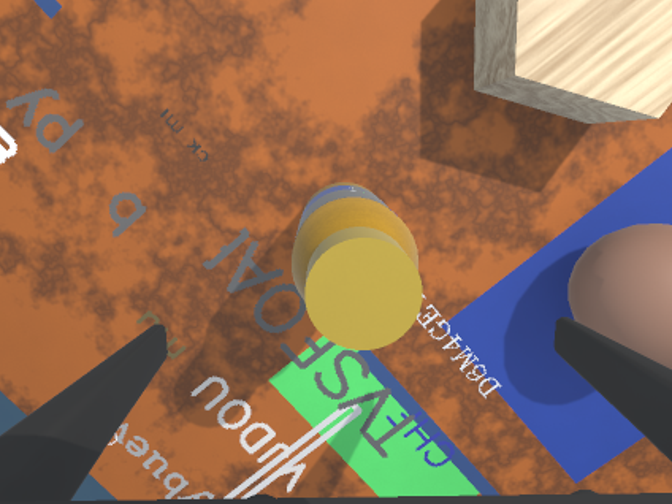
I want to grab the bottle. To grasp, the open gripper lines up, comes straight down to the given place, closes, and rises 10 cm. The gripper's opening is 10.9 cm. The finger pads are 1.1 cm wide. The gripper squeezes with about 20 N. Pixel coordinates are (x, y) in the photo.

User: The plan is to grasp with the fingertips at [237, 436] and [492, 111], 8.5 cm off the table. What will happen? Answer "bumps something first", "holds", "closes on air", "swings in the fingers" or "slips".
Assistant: holds
